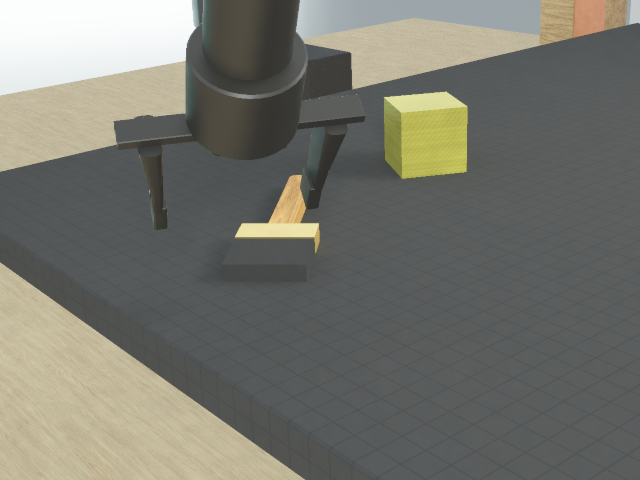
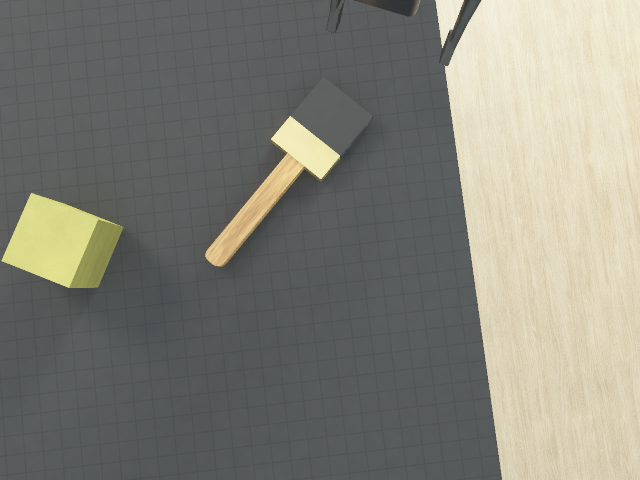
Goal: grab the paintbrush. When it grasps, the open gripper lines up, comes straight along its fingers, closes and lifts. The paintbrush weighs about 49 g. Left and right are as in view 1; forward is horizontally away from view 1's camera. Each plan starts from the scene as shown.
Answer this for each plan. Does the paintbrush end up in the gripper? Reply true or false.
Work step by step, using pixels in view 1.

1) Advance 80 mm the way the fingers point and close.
Open fingertips: [166, 288] and [290, 270]
Their height above the table: -1 mm
Way in: a finger hits the paintbrush at [306, 261].
Answer: false

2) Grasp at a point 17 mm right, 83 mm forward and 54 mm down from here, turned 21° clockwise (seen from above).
Open fingertips: [216, 239] and [335, 238]
Their height above the table: 11 mm
Way in: clear.
The fingers overlap it by 7 mm from their tips.
Width at the pads: 54 mm
Once gripped, the pads press on it head-on.
Weight: about 49 g
Center of mass: [280, 232]
The pads can hold that.
Answer: true

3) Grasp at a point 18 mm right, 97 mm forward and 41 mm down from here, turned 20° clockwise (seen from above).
Open fingertips: [219, 214] and [336, 213]
Their height above the table: 24 mm
Way in: clear.
Between the pads: nothing. They close 8 mm short of it.
Answer: false
